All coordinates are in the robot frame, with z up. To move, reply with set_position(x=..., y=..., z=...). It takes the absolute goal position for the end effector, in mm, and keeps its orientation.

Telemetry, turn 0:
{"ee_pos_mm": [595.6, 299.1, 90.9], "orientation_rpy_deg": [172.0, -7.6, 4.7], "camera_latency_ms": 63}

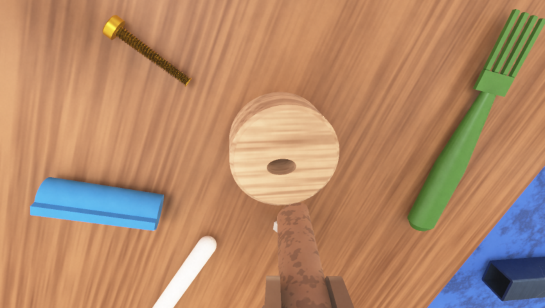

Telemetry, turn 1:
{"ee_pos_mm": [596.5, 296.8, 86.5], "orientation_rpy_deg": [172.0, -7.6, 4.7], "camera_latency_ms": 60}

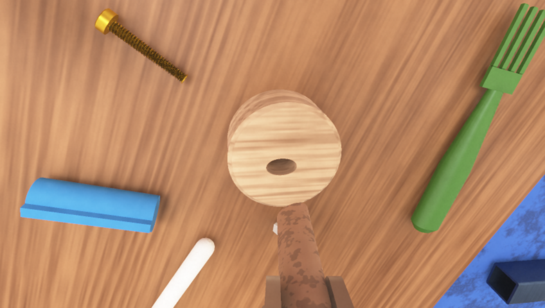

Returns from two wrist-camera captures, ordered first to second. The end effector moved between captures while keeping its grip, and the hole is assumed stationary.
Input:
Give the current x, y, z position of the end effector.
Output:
[596.5, 296.8, 86.5]

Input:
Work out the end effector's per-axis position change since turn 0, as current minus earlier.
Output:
[0.9, -2.3, -4.4]

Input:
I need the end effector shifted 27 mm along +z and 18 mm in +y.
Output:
set_position(x=596.5, y=314.8, z=113.5)
